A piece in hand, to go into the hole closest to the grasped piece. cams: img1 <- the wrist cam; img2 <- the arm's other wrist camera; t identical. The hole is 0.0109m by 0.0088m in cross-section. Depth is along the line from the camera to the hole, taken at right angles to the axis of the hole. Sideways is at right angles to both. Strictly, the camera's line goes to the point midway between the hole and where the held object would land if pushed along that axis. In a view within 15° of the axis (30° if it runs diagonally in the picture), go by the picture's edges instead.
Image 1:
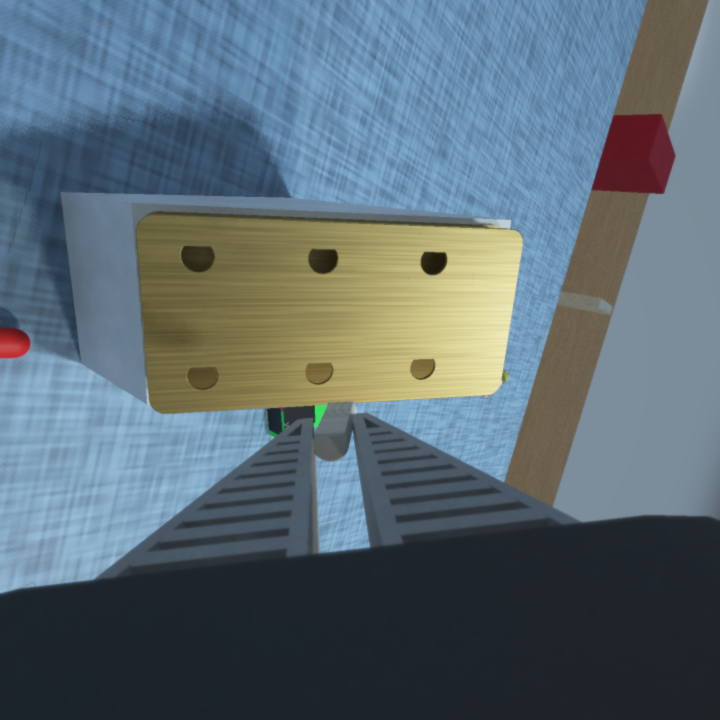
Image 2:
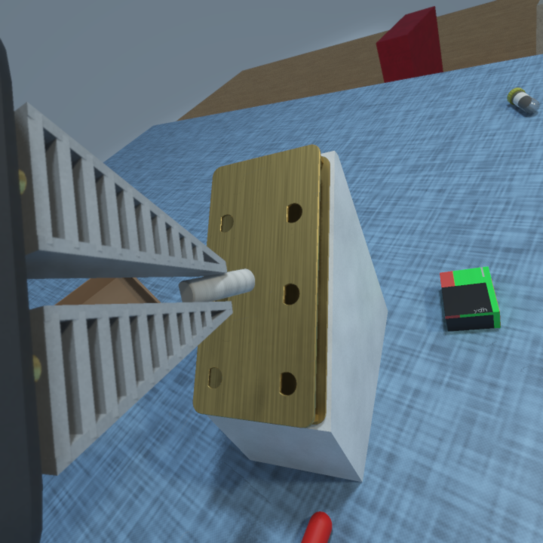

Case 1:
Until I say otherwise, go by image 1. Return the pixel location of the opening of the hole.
[319, 371]
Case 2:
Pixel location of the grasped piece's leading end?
[341, 410]
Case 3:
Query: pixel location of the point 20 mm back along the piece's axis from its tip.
[335, 428]
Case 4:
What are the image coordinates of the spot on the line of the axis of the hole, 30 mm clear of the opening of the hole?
[337, 402]
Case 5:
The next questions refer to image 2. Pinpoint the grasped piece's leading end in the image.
[246, 280]
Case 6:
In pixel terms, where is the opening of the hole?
[289, 294]
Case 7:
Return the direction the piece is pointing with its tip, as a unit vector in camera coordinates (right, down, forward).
[0.61, -0.13, 0.78]
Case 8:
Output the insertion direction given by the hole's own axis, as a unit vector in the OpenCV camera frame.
[0.49, 0.22, 0.85]
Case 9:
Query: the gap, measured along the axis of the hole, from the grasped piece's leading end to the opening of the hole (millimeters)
38.1
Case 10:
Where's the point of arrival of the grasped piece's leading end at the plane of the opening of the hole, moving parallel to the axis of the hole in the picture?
[287, 295]
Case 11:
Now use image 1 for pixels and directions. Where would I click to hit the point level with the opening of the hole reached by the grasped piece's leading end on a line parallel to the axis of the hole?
[318, 369]
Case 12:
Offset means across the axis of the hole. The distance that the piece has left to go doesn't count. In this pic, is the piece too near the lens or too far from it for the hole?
Too near
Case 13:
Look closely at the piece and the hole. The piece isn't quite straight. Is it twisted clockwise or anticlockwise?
anticlockwise
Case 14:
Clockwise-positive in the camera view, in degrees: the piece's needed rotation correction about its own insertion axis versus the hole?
7°
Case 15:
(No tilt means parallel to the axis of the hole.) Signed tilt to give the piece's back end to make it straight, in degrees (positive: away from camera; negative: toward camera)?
+18°
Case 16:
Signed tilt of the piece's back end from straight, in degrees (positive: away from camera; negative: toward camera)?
-18°
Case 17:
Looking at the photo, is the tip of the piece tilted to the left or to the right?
To the right.
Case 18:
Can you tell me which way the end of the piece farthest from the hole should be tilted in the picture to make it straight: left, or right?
Right
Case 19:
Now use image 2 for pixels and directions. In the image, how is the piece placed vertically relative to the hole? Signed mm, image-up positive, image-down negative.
-0.8 mm
